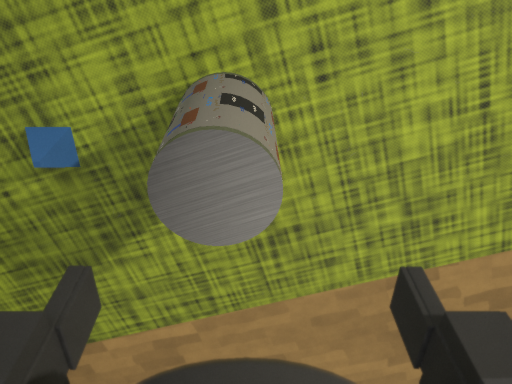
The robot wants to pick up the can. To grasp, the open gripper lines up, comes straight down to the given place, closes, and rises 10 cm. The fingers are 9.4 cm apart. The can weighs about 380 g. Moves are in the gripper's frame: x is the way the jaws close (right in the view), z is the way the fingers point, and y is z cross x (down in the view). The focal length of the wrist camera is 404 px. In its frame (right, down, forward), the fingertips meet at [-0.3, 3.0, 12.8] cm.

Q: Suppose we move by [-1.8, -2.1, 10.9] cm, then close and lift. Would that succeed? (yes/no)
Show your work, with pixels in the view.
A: Open fingertips: [123, 106] and [303, 108]
Their height above the table: 9.6 cm
Way in: clear.
The fingers overlap it by 1.4 cm from their tips.
They meet a corner or a slope.
That's too steep for friction to hold.
Answer: no
